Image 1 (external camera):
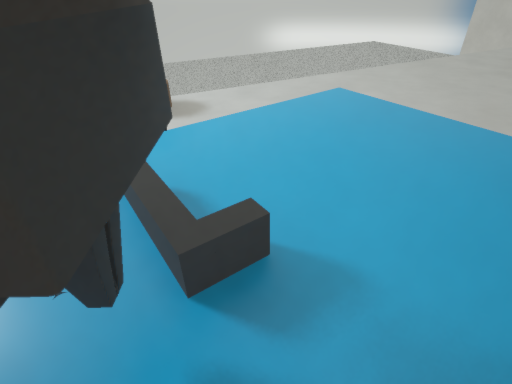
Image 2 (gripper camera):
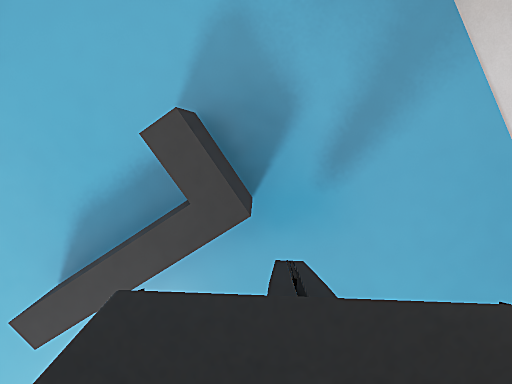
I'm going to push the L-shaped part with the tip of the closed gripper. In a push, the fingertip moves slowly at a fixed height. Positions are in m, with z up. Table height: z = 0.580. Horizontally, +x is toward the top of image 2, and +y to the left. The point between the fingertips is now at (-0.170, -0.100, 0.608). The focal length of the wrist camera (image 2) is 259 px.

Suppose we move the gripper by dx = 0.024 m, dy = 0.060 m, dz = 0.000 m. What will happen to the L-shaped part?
It slides, and turns counterclockwise by about 20° (seen from above).

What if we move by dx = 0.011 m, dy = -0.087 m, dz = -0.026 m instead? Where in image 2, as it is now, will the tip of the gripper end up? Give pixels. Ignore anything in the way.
(443, 228)

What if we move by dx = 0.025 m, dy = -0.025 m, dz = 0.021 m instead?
(366, 238)
